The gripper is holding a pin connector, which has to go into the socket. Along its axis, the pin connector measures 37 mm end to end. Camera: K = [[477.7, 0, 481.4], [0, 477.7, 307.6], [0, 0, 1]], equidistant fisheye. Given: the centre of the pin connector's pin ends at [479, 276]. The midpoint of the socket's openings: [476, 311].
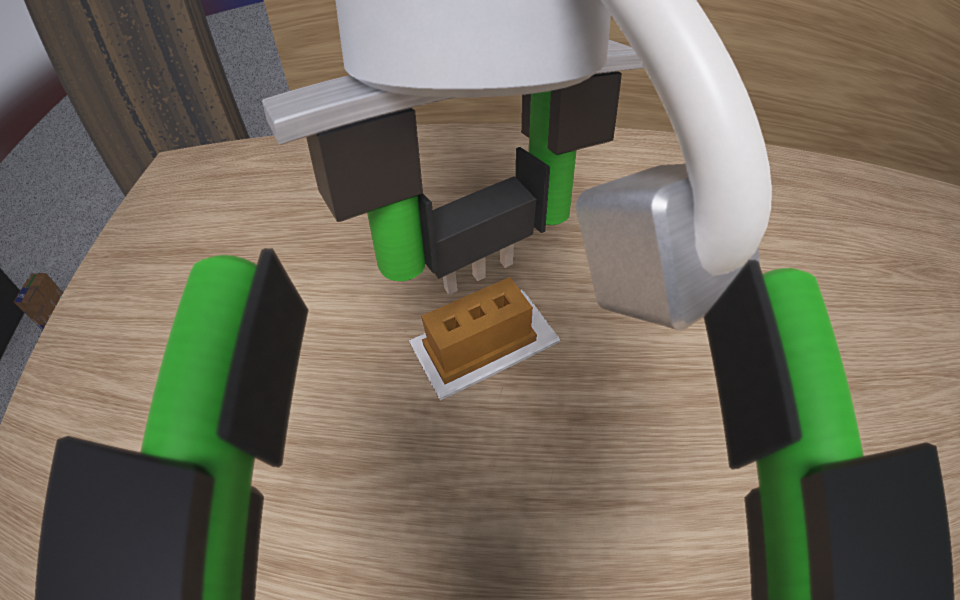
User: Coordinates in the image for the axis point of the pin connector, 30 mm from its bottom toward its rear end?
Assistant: [476, 221]
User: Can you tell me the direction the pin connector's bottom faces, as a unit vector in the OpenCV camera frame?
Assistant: [0.02, 0.53, 0.84]
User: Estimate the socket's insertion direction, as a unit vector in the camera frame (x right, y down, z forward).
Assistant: [0.04, 0.60, 0.80]
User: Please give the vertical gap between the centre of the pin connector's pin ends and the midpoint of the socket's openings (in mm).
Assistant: 27.5 mm
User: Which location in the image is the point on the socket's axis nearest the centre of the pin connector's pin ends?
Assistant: [473, 268]
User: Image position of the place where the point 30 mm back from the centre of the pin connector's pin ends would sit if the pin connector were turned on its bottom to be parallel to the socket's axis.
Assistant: [474, 216]
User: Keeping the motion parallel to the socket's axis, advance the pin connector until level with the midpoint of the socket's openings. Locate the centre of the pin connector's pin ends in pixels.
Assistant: [482, 318]
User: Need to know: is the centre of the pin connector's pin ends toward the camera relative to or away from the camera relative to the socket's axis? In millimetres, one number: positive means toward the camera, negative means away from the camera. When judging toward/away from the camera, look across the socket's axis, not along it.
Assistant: 3.9
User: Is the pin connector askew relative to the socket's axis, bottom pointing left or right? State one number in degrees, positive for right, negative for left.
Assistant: -1
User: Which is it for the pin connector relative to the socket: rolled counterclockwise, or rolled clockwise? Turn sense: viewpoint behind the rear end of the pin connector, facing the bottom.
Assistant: Counterclockwise
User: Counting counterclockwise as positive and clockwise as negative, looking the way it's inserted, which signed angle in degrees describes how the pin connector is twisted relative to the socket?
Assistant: 2°
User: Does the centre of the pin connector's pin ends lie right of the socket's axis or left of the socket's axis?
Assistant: Right
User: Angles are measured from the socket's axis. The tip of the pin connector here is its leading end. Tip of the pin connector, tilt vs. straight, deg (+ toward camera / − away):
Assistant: -4°
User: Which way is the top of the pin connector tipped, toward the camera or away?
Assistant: toward
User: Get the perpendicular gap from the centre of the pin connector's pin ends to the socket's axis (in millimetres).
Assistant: 4.4 mm
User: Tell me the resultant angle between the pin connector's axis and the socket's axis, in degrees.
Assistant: 5 deg
